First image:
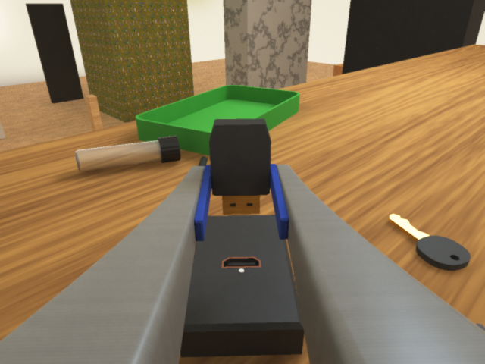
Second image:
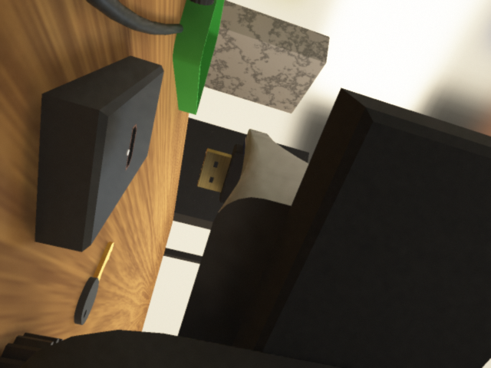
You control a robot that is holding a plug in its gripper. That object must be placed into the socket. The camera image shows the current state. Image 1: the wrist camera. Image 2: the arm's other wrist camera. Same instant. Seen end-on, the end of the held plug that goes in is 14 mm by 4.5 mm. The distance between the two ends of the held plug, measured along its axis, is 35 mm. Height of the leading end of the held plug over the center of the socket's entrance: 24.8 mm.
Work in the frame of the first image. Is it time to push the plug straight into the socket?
Yes. It's lined up and straight, so guide it straight in.
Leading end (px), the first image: (241, 211)
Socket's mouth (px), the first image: (241, 262)
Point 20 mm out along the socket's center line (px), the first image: (240, 221)
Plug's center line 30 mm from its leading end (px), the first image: (240, 137)
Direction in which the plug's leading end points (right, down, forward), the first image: [0.01, 0.89, 0.45]
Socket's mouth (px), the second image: (131, 146)
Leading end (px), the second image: (202, 166)
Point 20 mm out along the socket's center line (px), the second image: (189, 162)
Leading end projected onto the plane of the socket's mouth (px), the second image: (131, 147)
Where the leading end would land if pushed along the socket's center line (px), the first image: (242, 262)
